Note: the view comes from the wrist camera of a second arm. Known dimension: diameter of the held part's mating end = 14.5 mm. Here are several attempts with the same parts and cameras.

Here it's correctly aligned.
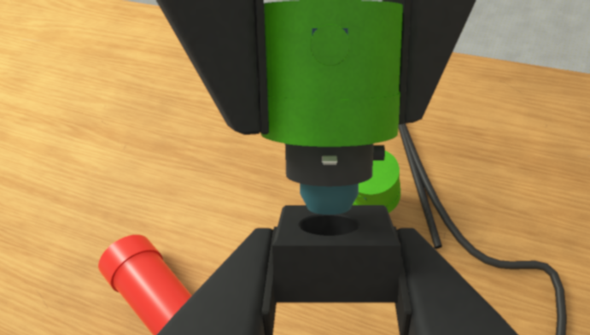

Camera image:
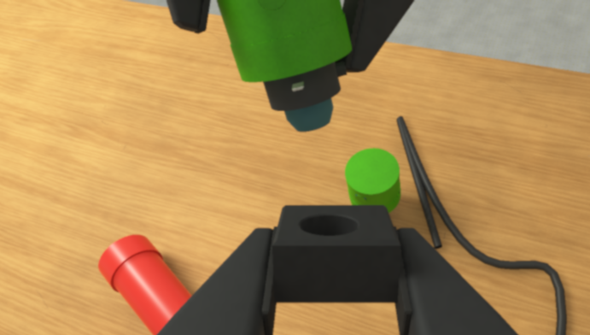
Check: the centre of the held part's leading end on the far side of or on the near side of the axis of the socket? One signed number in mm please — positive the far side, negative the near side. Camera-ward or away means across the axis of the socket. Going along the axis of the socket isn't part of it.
+30.6
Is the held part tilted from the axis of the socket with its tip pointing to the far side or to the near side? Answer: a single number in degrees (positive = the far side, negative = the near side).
+9
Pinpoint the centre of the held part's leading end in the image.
x=313, y=124
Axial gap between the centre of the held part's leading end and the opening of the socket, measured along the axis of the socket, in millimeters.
20.0 mm

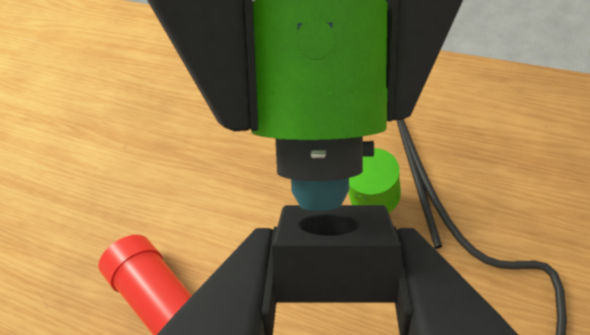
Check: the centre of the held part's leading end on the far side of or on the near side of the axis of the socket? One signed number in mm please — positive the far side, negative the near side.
+0.9
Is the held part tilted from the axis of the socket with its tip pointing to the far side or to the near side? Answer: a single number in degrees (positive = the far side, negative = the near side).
-2
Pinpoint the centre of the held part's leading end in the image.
x=320, y=204
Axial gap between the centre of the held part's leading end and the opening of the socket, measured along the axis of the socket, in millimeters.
4.9 mm

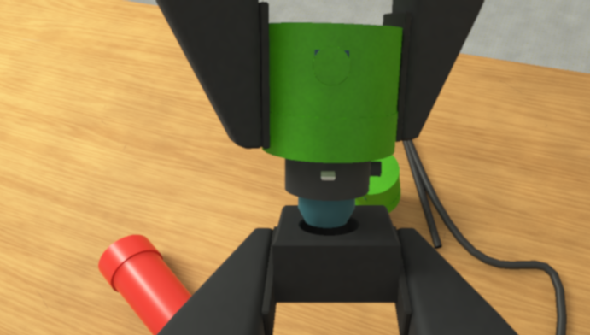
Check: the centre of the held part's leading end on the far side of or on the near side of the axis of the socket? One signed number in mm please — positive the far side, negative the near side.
+1.8
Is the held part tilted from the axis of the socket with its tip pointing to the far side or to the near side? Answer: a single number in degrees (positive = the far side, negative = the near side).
-1
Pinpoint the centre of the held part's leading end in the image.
x=326, y=220
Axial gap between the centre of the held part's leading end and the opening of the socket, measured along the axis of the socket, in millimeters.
0.3 mm

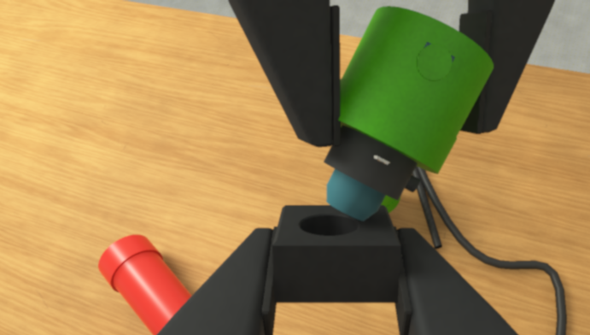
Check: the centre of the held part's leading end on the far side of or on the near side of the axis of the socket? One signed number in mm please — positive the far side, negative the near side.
+1.6
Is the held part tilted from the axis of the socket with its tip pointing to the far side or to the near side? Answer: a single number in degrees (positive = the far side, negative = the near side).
-13
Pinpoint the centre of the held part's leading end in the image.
x=345, y=211
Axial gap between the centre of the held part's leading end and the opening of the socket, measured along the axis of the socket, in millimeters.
2.9 mm

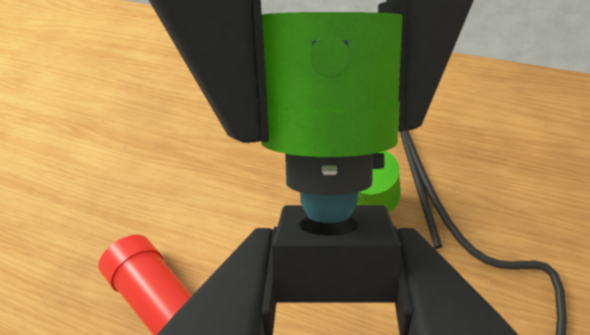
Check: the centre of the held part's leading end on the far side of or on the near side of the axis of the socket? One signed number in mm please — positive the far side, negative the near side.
0.0
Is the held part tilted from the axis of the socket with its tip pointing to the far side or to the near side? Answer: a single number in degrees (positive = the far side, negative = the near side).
0
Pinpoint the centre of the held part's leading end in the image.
x=329, y=214
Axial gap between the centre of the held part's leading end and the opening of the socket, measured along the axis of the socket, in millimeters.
2.5 mm
